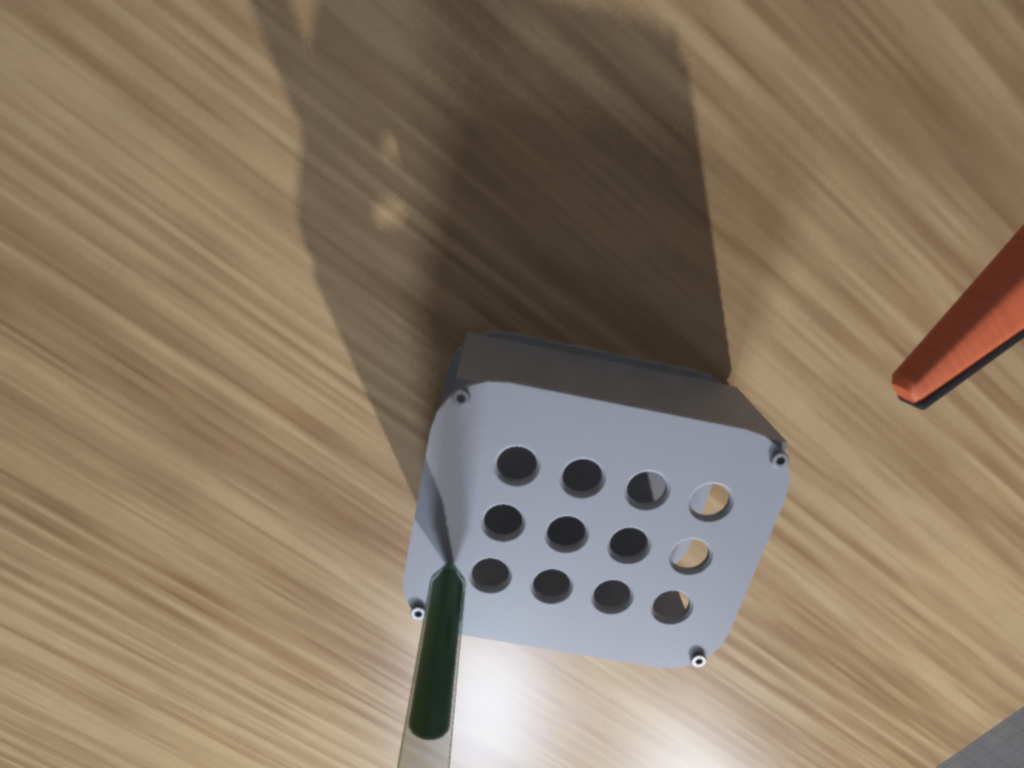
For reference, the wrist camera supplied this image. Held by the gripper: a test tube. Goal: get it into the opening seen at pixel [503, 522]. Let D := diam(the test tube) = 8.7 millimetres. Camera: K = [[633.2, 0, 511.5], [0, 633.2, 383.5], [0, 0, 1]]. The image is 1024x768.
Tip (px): (450, 565)
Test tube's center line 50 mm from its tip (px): (428, 730)
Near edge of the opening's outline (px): (504, 505)
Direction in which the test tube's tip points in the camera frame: [-0.02, -0.31, 0.95]
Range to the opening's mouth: 15.9 cm
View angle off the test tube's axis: 34.3 degrees
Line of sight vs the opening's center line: 33.2 degrees
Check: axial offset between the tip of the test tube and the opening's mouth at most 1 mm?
Yes
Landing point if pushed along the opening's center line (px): (450, 564)
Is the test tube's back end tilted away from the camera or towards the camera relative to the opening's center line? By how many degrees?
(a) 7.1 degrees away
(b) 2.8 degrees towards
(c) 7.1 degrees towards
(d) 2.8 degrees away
b
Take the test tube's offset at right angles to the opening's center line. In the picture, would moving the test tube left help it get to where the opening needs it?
No
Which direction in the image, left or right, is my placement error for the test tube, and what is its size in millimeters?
Left, 12.1 mm
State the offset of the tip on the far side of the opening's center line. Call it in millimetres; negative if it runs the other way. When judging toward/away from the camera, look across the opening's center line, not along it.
+13.6
